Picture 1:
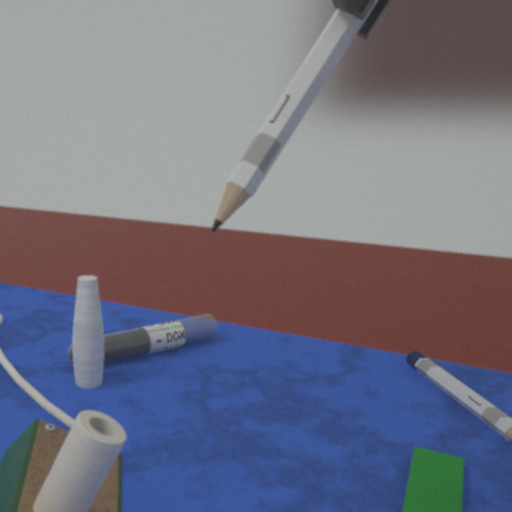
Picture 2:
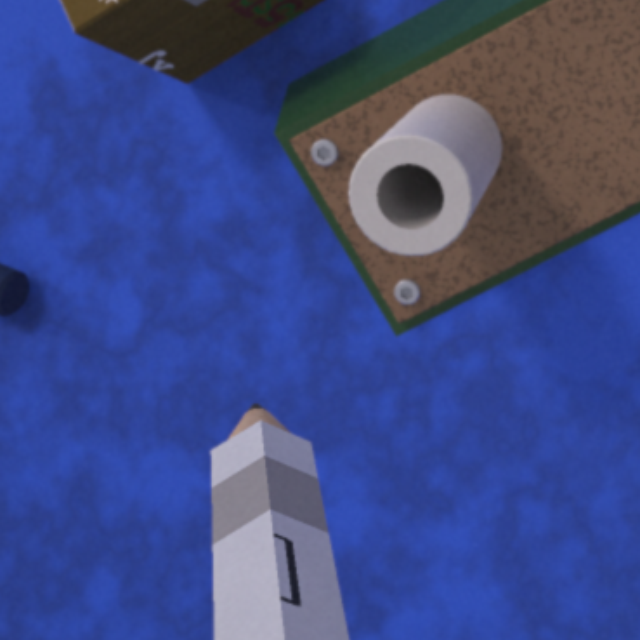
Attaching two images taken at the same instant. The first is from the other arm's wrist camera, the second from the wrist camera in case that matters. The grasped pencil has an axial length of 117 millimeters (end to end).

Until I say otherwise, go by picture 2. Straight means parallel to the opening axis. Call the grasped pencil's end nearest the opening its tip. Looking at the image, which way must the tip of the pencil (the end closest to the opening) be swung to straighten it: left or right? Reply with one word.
right
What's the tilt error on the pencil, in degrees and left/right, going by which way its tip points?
18.0° left
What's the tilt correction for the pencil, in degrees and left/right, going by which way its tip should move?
18.0° right
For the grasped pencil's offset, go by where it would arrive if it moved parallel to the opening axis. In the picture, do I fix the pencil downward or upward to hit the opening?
Fix it upward in the picture.
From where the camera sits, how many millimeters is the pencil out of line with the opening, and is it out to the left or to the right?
2 mm, to the left
